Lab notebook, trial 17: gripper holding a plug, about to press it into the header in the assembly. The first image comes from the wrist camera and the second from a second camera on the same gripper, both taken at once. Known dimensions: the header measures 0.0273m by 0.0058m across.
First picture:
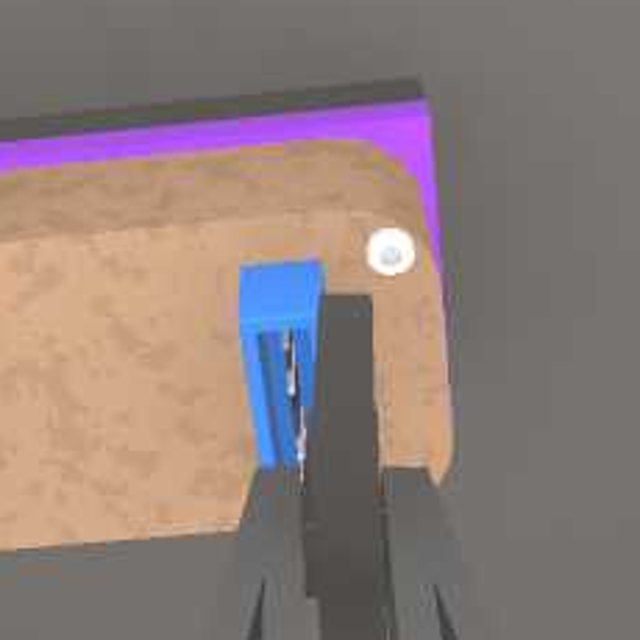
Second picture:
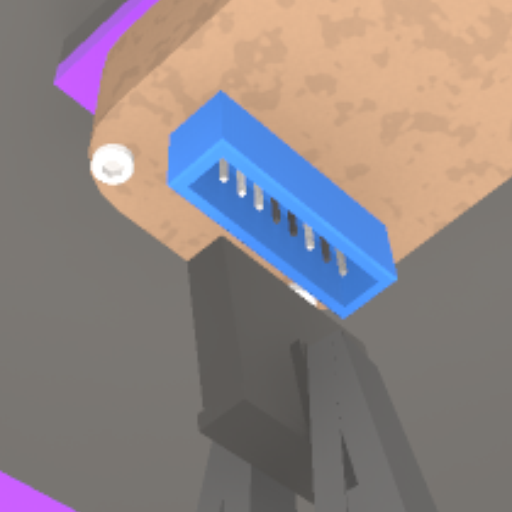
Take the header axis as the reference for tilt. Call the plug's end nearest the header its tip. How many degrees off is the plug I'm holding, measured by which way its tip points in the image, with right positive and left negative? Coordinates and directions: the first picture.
3°

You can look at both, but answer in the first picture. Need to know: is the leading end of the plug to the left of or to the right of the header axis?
right

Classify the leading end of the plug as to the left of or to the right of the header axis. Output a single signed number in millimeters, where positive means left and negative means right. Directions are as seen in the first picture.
-6.0

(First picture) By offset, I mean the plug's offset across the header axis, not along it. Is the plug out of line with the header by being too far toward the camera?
Yes

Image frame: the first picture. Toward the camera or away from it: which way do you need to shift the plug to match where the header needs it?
Away

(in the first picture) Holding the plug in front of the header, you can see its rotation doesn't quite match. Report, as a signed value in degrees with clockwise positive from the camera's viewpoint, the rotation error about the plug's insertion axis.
+3 degrees

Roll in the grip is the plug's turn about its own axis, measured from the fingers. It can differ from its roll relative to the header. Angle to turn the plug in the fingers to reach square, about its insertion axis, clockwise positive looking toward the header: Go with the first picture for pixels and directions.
+3°

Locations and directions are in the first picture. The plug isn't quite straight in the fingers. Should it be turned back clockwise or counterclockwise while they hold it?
It should be turned back clockwise, 3 degrees.

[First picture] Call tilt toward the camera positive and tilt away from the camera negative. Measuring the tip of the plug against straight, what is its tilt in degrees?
-5°
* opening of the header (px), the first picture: [296, 432]
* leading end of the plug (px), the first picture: [350, 405]
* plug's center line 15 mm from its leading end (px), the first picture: [350, 496]
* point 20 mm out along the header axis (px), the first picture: [296, 573]
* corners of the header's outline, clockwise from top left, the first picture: [255, 332], [309, 327], [334, 526], [284, 530]
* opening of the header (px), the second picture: [286, 235]
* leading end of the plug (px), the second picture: [279, 302]
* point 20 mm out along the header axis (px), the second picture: [299, 363]
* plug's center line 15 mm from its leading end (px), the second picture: [299, 403]
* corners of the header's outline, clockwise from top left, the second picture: [187, 186], [222, 157], [378, 281], [344, 307]
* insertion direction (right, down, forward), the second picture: [-0.04, -0.46, 0.89]
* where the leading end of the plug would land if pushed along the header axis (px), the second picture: [277, 287]
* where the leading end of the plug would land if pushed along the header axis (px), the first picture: [349, 389]

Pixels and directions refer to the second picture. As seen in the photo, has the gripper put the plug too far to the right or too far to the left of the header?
It has put it too far to the left.

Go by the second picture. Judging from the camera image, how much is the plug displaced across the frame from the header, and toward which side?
1.6 mm toward the left
